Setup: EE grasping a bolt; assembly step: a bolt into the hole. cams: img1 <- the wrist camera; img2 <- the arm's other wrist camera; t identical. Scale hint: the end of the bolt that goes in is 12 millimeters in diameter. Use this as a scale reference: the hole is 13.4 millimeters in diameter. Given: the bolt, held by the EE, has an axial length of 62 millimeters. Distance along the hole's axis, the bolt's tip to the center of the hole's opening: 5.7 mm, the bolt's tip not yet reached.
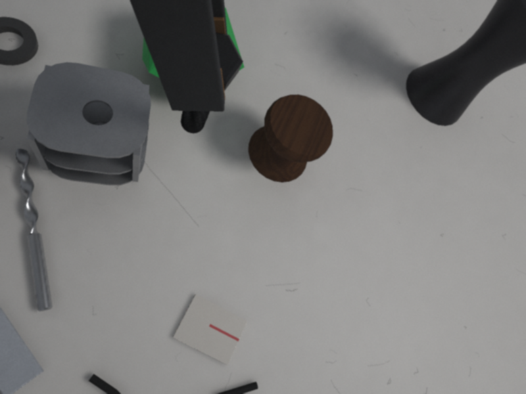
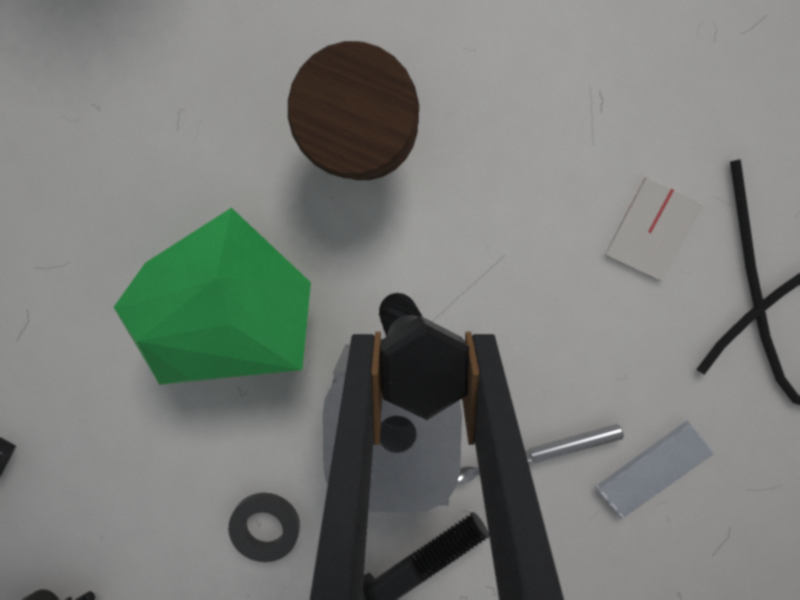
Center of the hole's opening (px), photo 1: [97, 112]
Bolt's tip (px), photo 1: [192, 122]
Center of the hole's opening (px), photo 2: [396, 434]
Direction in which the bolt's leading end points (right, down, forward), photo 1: [-0.28, 0.19, 0.94]

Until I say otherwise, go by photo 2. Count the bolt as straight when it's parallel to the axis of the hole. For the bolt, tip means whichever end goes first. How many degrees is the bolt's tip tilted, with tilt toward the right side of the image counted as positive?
-7°

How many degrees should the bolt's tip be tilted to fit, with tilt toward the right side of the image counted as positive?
7°
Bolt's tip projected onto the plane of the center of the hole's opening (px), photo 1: [190, 128]
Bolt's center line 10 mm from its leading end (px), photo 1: [194, 114]
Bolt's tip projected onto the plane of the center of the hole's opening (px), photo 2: [397, 306]
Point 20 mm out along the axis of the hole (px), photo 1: [94, 88]
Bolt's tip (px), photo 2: [397, 310]

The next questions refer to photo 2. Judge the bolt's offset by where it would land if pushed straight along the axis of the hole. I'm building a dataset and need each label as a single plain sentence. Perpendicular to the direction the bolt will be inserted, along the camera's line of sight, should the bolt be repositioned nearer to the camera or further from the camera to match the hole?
It should be repositioned further from the camera.

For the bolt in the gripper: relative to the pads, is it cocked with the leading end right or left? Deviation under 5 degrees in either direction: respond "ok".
Left

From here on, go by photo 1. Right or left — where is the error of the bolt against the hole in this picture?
Right

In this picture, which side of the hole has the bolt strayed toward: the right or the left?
It has strayed toward the right.
